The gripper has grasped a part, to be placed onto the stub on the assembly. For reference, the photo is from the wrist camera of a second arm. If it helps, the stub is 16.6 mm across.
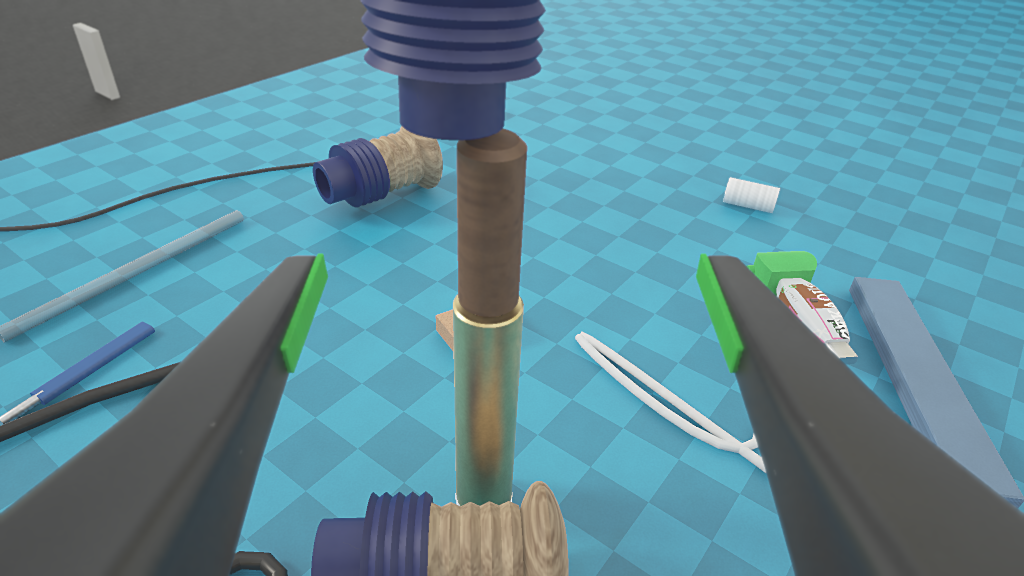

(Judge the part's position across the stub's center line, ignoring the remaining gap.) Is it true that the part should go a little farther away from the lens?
No

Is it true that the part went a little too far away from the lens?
Yes

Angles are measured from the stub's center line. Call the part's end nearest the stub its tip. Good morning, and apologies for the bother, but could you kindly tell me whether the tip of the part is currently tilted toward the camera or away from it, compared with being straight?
Toward

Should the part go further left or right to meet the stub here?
right
